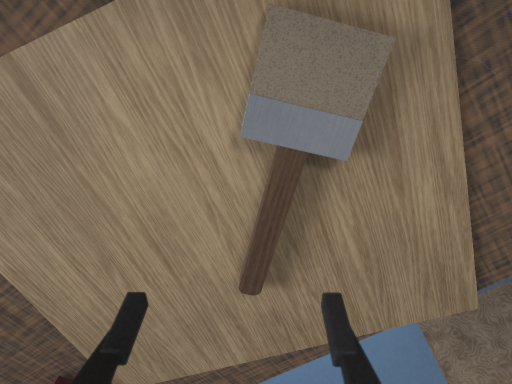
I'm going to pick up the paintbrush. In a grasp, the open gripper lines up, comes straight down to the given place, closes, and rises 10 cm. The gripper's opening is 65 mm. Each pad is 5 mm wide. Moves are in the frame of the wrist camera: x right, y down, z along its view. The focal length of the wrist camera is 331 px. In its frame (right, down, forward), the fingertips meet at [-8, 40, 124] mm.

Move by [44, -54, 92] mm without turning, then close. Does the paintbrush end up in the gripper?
Yes

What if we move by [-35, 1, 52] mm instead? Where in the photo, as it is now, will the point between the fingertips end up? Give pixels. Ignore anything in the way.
[174, 270]

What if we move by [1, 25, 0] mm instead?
[235, 364]

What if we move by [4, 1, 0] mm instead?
[244, 300]

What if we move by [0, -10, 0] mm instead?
[234, 271]

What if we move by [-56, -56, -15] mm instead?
[60, 144]

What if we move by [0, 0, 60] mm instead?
[241, 264]

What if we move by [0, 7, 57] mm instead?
[241, 277]

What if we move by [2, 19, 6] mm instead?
[241, 341]
